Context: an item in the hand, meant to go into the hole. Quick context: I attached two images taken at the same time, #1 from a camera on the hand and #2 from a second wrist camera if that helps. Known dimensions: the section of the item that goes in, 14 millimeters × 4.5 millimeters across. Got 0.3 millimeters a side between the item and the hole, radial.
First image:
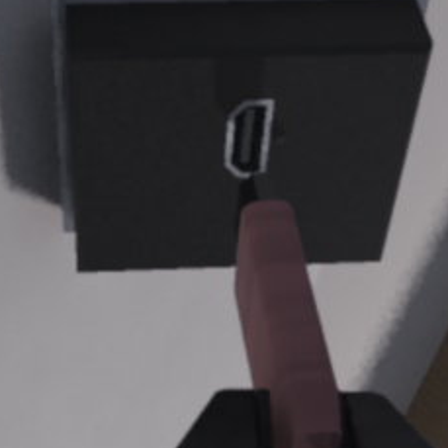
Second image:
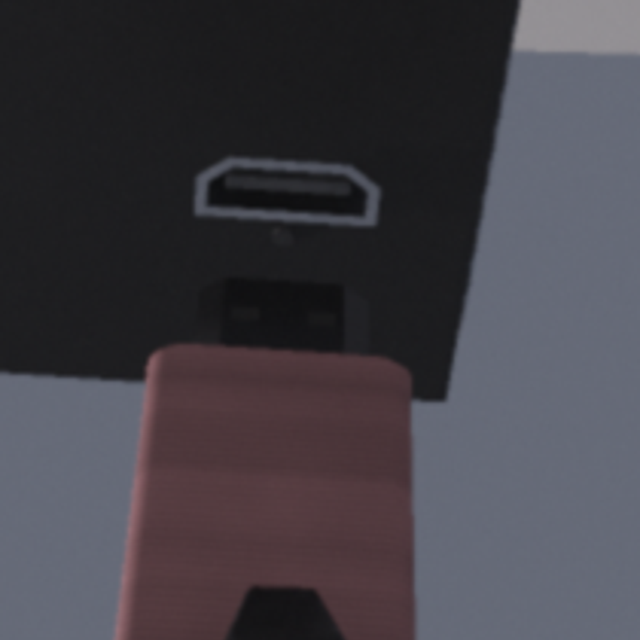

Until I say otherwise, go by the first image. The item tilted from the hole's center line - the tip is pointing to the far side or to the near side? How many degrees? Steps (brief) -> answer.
Tip at [251, 205]
30 mm back along its center line: [286, 361]
If it were straight, that would be at [279, 361]
The difference has a component of 1.1 px to the far side
At about 4.46 px/mm, that's 1.1 / 4.46 = 0.2 mm
Its back end leans asin(0.2 / 30) = 0° that way
Final answer: 0 degrees
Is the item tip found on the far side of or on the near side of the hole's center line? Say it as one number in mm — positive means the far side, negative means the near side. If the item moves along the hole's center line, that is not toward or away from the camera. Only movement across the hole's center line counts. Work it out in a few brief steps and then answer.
The first image: tip at [251, 205], hole at [247, 139]
The second image: tip at [283, 297], hole at [287, 191]
Let g be the gap along the axis, d the offset away from the first image's camera, and s the offset to the right in the first image
s ≈ -1.3 mm
In the first image it looks 9.9 mm out along the axis: 0.67 g + 0.74 d = 9.9
In the second image it looks 0.1 mm across the axis (right is positive): -0.98 d + 0.18 s = 0.1
Solving: g = 15.2 mm, d = -0.3 mm
Final answer: -0.3
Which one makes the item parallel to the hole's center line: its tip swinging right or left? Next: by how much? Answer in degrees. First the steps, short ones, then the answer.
Tip at [251, 205]
30 mm back along its center line: [286, 361]
If it were straight, that would be at [279, 361]
The difference has a component of 7.3 px right
At about 7.45 px/mm, that's 7.3 / 7.45 = 1.0 mm
Its back end leans asin(1.0 / 30) = 2° that way, so its tip points left
Final answer: right, 2 degrees
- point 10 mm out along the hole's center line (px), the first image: [255, 182]
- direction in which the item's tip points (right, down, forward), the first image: [-0.11, -0.72, 0.68]
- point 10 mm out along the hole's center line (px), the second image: [283, 267]
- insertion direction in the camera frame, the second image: [0.04, -0.68, 0.74]
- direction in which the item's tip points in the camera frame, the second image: [0.04, -0.70, 0.71]
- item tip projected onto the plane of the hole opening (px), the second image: [289, 179]
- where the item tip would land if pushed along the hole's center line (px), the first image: [239, 139]
